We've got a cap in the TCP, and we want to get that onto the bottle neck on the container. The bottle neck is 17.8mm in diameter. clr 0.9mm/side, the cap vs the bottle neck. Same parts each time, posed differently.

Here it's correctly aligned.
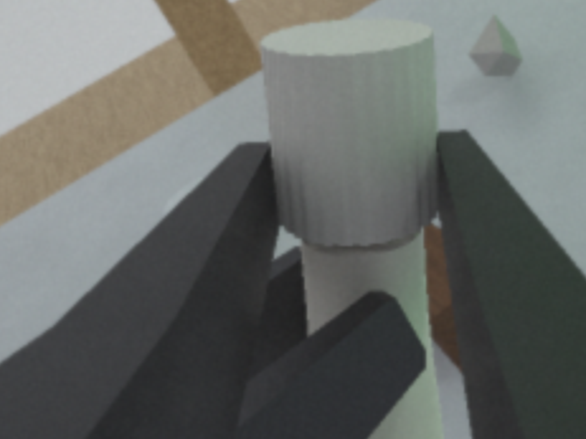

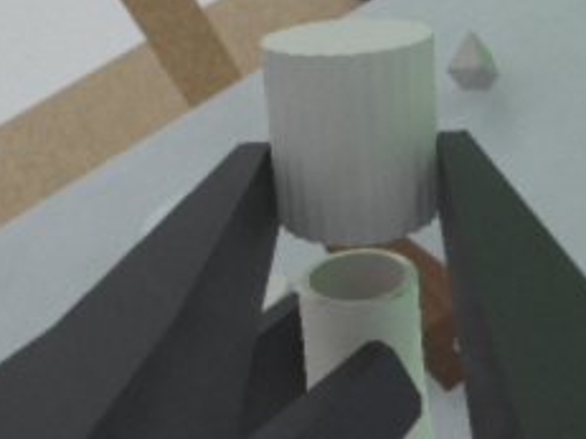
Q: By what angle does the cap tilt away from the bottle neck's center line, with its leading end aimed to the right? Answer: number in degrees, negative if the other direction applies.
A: 0
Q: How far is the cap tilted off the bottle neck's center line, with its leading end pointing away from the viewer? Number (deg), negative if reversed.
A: 0
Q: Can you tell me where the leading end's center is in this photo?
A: [360, 209]

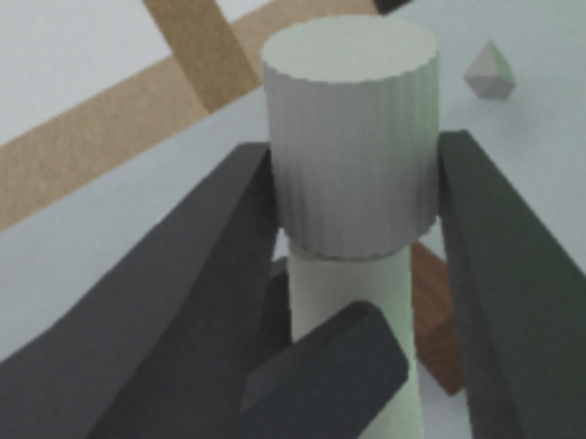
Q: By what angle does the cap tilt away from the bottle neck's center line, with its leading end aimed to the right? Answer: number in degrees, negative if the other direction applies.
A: 0
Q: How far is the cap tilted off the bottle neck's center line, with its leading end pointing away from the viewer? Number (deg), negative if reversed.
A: 11
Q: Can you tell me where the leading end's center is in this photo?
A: [359, 209]

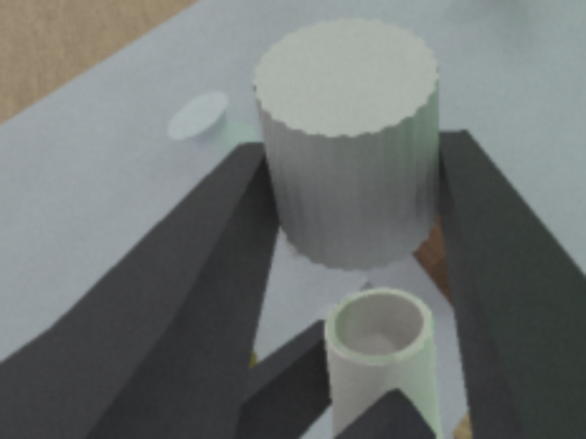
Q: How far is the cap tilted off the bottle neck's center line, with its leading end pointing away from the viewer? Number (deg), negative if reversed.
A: 15
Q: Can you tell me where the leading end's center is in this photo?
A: [359, 206]
